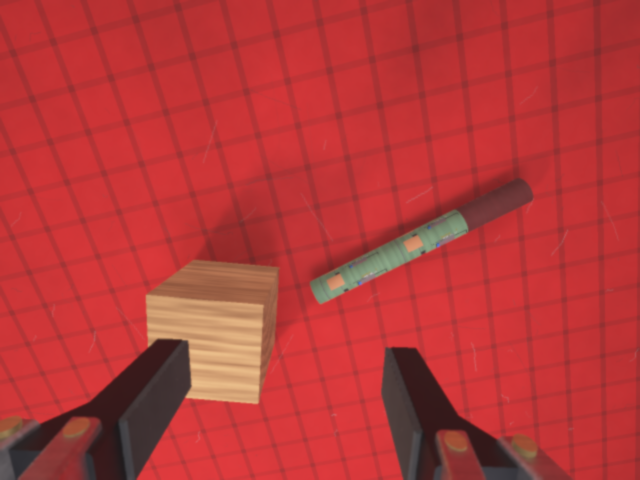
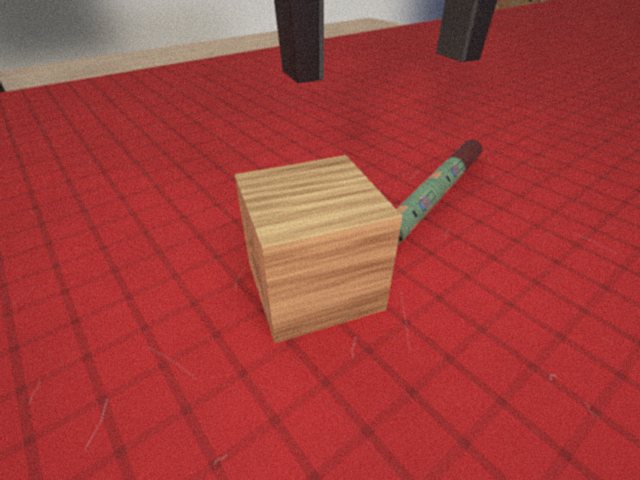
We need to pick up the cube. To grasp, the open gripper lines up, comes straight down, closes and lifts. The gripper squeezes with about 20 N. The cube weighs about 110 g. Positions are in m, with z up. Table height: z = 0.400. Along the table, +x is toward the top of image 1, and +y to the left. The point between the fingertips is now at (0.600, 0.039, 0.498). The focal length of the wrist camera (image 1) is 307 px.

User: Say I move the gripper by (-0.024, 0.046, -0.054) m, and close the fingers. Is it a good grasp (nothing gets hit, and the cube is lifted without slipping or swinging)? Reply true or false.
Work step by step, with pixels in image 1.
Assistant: Open fingertips: (153, 339) and (277, 343)
Their height above the table: 0.044 m
Way in: clear.
The fingers overlap it by 0.012 m from their tips.
Width at the pads: 0.056 m
Once gripped, the pads press on it head-on.
Weight: about 110 g
Center of mass: (222, 323), 0.002 m horizontally from the middle of where it's gripped
The pads can hold that.
Answer: true

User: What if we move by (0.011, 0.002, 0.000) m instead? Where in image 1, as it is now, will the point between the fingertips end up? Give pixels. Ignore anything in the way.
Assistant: (280, 339)

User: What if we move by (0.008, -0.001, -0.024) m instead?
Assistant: (295, 314)

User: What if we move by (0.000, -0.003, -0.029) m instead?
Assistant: (299, 325)
